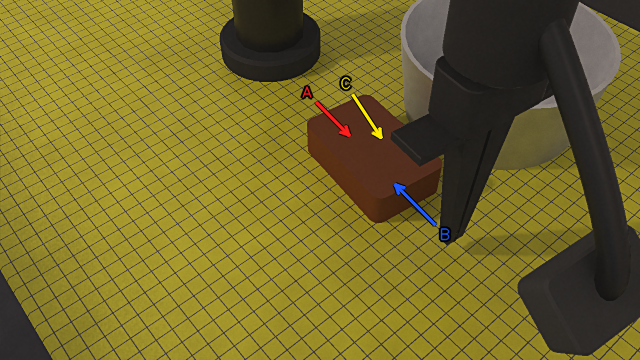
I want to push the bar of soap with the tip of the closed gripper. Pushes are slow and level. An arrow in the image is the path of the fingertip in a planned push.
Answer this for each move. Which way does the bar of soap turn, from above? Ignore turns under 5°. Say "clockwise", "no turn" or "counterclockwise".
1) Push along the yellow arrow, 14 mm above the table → clockwise
